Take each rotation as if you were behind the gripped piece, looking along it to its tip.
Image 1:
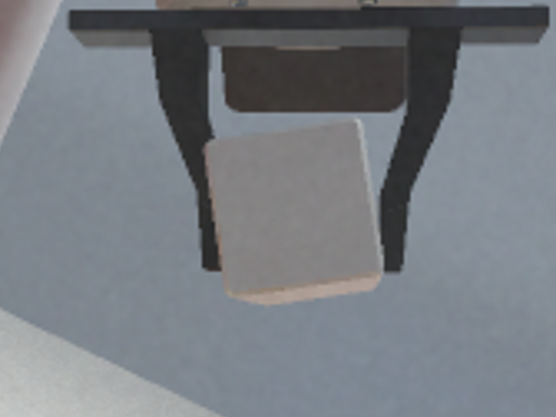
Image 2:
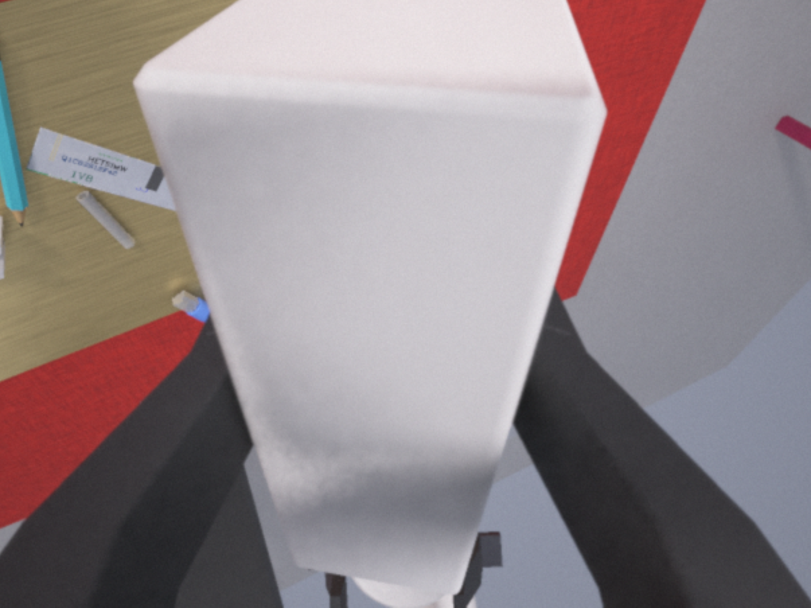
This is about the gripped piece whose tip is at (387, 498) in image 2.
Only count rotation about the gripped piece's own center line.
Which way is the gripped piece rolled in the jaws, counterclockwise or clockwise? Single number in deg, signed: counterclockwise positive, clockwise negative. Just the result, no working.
-9.3
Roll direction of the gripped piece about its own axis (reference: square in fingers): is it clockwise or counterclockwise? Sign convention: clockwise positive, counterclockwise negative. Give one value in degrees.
+9.3
